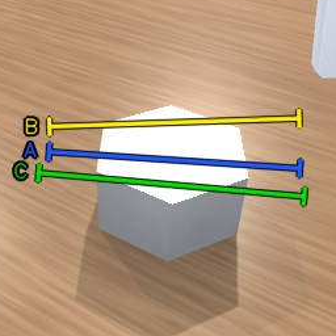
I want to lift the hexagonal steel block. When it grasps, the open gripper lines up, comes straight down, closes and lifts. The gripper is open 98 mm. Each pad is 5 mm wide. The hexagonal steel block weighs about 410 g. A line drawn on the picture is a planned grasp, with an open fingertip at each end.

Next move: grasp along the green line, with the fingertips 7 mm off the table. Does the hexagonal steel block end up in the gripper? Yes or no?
Yes
